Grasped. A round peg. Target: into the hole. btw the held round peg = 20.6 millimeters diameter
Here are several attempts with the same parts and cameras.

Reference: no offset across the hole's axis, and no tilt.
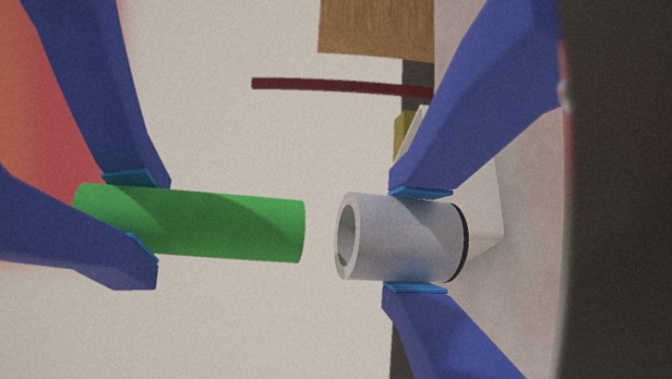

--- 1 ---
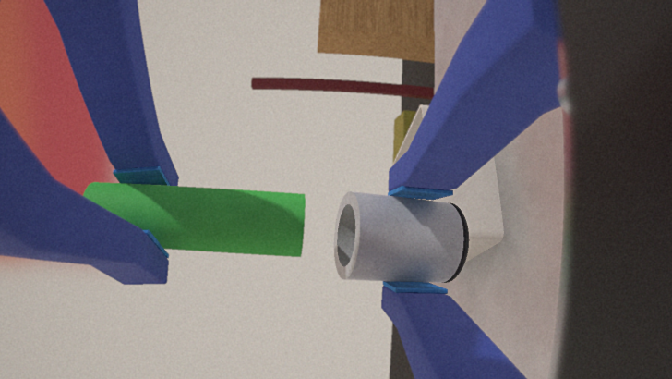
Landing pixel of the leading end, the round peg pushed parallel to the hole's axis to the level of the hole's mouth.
(346, 229)

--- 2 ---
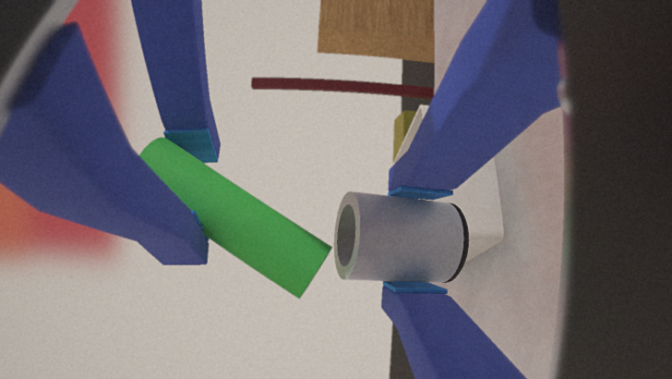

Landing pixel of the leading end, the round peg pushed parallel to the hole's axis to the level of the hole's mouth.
(342, 274)
